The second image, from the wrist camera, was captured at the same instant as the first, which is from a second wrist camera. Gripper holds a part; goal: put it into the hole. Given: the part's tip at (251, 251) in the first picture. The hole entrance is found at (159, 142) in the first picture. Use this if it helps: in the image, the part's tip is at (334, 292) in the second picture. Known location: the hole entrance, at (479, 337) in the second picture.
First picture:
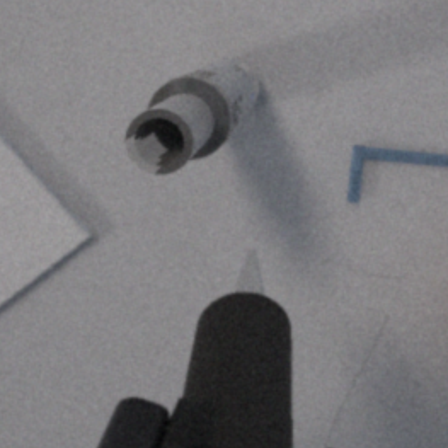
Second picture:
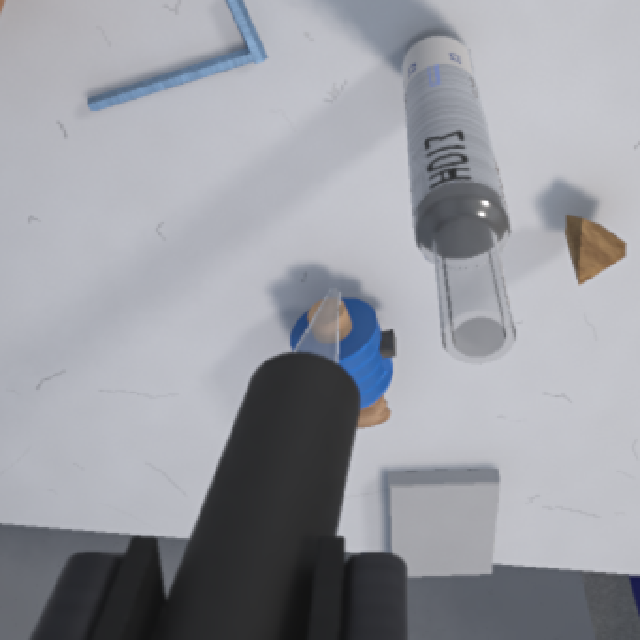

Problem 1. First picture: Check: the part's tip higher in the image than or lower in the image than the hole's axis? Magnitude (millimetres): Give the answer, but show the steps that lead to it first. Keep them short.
Tip at (251, 251), hole at (159, 142)
Gap along the axis ≈ 1.8 mm
Pushed straight in, it lands at (252, 247)
Its miss has a component of 107.4 px down in the image
Scale that way ≈ 6.33 px/mm
Offset = 107.4 / 6.33 = 17.0 mm
Final answer: 17.0 mm lower
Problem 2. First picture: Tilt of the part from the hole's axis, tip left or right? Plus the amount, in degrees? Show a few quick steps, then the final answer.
Tip at (251, 251)
30 mm back along its center line: (239, 381)
If it were straight, that would be at (226, 340)
The difference has a component of 11.3 px right
At about 8.97 px/mm, that's 11.3 / 8.97 = 1.3 mm
Its tail end leans asin(1.3 / 30) = 2° that way, so its tip points left
Final answer: 2° left
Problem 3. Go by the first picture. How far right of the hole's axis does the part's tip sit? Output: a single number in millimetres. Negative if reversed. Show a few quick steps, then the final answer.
Tip at (251, 251), hole at (159, 142)
Gap along the axis ≈ 1.8 mm
Pushed straight in, it lands at (252, 247)
Its miss has a component of 89.0 px right
Scale that way ≈ 6.6 px/mm
Offset = 89.0 / 6.6 = 13.5 mm
Final answer: 13.5
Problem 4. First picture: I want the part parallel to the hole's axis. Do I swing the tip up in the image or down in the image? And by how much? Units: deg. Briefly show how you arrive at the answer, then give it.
Tip at (251, 251)
30 mm back along its center line: (239, 381)
If it were straight, that would be at (226, 340)
The difference has a component of 44.2 px down in the image
At about 8.25 px/mm, that's 44.2 / 8.25 = 5.4 mm
Its tail end leans asin(5.4 / 30) = 10° that way, so its tip points up in the image
Final answer: 10° down
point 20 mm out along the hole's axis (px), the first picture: (122, 170)
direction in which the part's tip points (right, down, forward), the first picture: [-0.11, -0.35, 0.93]
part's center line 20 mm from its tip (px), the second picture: (305, 394)
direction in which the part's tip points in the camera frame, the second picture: [0.09, -0.44, 0.89]
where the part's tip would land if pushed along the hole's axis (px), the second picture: (334, 283)
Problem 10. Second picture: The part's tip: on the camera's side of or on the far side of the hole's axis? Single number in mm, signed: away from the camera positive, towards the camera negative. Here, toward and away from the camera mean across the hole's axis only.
-11.0
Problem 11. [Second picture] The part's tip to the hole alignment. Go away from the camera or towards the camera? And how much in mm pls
11.0 mm away
